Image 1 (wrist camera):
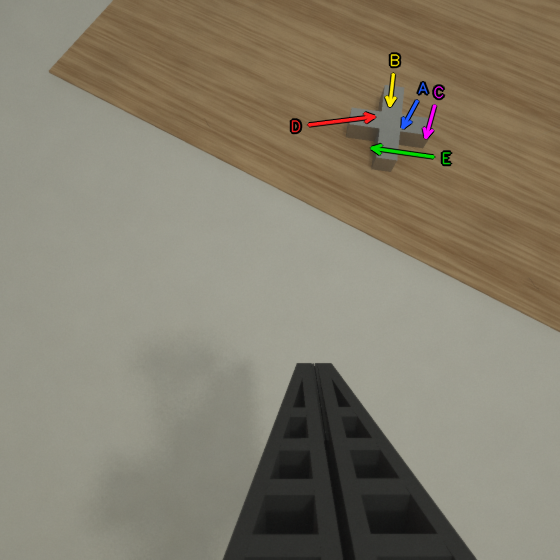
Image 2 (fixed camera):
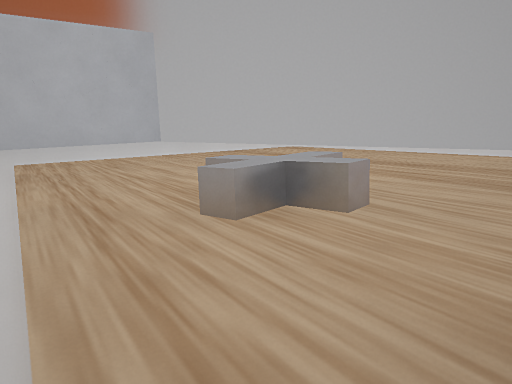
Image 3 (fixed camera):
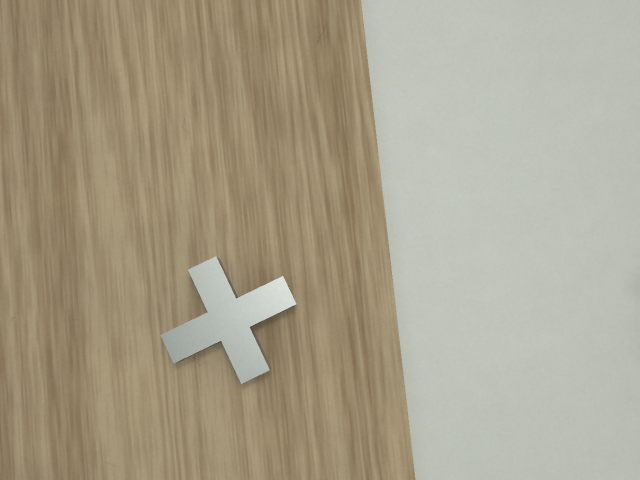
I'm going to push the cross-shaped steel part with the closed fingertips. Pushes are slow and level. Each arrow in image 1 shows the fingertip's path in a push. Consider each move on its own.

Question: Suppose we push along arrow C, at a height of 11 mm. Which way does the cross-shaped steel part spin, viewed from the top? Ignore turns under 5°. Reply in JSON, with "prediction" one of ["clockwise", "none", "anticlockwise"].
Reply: {"prediction": "clockwise"}

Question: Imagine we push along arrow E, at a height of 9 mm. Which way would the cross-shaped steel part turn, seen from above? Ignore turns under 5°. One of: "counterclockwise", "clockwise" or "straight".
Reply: clockwise
